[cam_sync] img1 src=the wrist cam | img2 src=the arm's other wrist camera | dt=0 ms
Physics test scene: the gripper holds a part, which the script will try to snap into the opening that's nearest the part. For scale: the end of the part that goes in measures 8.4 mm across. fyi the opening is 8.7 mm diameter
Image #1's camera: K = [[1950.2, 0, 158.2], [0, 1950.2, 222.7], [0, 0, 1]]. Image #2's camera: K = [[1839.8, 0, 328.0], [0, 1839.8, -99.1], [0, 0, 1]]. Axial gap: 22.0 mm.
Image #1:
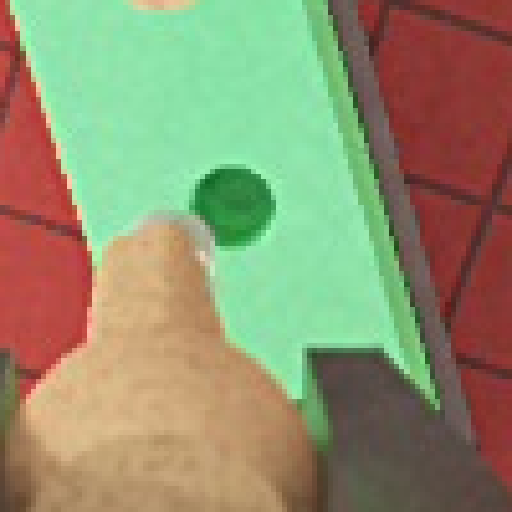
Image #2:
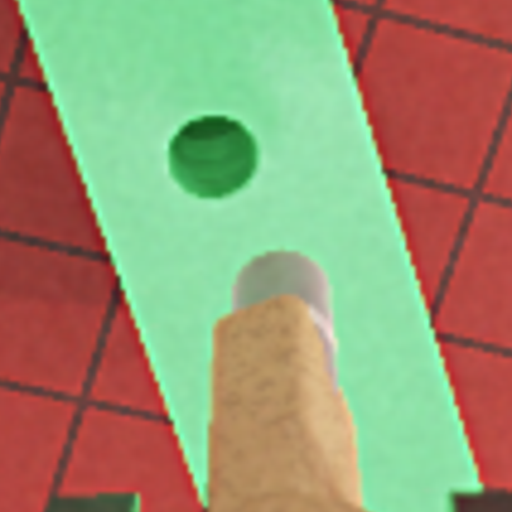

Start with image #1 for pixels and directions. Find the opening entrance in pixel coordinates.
(233, 208)
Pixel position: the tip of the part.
(168, 250)
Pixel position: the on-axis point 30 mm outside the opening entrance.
(213, 313)
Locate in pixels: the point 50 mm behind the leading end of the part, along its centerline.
(159, 496)
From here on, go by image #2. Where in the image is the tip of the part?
(280, 292)
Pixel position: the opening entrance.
(212, 158)
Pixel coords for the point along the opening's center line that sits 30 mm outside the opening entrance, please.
(233, 310)
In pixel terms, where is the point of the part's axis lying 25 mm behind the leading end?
(286, 458)
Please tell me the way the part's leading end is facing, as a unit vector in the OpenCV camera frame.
[-0.04, -0.28, 0.96]
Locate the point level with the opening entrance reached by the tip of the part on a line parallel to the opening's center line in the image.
(260, 183)
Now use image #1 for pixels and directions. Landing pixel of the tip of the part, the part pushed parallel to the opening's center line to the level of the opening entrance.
(187, 179)
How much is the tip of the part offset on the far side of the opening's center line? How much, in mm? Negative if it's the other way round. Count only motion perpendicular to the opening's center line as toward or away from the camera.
-1.9
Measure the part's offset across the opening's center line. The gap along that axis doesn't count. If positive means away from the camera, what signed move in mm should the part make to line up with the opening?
+1.9 mm
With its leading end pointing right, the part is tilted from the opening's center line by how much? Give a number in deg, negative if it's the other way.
-4.2
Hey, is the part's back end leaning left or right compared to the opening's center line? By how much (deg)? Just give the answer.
Right, 4.2°
